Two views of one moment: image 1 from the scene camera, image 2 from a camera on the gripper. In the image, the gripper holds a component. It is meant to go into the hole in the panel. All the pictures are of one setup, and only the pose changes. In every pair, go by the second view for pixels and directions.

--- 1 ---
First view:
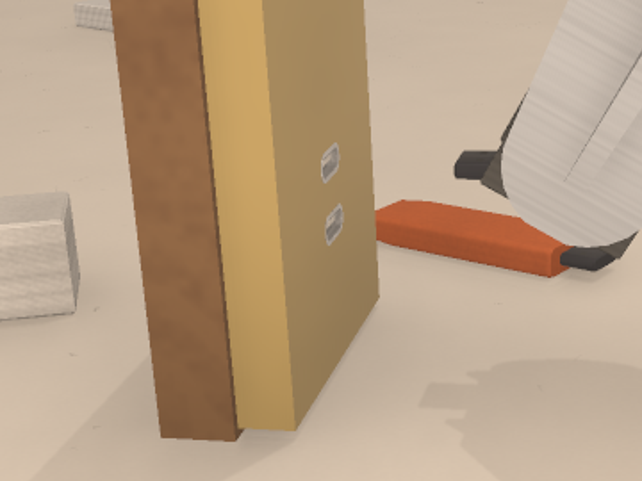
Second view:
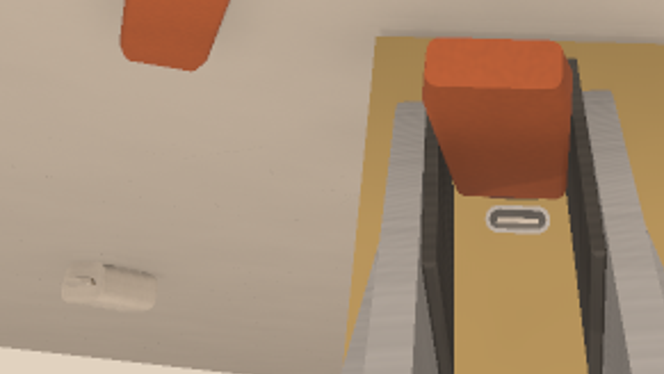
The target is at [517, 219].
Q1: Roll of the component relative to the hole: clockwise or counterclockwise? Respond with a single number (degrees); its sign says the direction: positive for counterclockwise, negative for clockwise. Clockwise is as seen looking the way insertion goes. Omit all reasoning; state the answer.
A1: 0

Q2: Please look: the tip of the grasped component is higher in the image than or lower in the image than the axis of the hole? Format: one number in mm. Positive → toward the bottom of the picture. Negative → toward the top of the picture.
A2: 0.0

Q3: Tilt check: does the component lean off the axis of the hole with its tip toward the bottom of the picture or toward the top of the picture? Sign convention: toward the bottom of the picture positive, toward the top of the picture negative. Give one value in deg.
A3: 0

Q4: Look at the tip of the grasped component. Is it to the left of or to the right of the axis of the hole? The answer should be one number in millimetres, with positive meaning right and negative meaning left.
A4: 0.0

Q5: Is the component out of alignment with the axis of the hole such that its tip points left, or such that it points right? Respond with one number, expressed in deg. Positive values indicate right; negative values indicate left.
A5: 0

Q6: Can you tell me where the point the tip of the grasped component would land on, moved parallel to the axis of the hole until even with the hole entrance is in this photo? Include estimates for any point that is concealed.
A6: [517, 219]

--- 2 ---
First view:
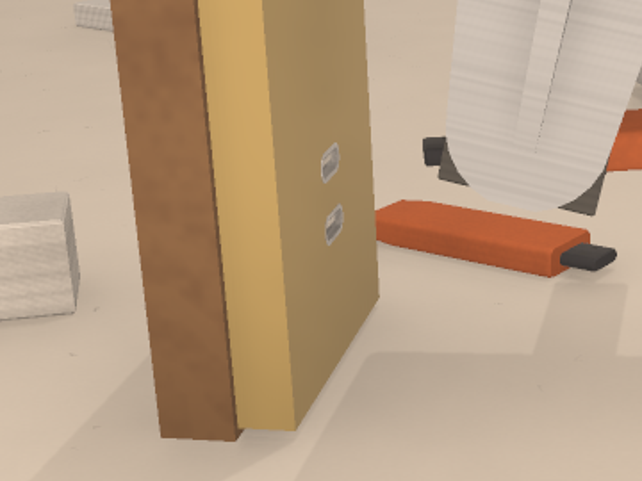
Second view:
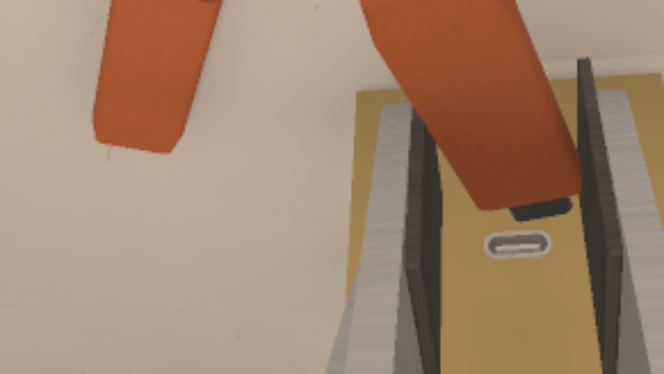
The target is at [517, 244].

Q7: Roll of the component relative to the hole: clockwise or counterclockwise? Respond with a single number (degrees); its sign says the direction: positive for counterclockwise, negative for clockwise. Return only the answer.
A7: 0

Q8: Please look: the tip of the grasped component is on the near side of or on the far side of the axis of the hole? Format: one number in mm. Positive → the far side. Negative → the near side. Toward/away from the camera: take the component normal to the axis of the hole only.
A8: -2.6

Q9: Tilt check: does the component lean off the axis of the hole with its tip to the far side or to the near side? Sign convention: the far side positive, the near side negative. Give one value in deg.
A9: 1

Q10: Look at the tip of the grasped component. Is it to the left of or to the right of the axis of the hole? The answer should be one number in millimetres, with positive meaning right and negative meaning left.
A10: 3.7

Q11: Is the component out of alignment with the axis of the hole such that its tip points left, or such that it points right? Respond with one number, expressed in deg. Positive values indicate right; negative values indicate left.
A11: 14

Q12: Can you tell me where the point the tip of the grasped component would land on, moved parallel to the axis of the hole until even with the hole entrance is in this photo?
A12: [543, 259]

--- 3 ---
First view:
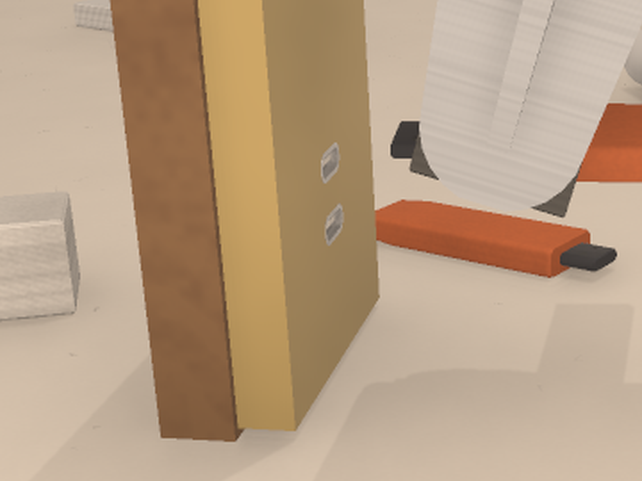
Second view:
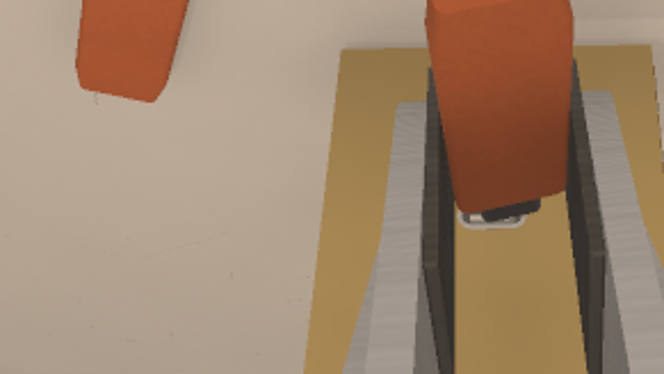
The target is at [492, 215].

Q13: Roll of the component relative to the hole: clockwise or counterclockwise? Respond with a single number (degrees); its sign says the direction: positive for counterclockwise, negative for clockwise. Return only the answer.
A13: 13

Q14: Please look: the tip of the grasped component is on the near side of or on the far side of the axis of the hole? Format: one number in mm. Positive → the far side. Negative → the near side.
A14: -4.6

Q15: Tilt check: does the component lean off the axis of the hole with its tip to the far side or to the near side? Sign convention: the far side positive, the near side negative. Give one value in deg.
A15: 0

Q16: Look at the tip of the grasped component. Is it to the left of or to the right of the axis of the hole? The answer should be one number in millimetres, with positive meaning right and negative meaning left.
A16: 2.7

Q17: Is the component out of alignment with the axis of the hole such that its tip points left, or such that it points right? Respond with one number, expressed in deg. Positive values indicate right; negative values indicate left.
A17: 0

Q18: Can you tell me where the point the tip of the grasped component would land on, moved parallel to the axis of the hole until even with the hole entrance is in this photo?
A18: [513, 241]
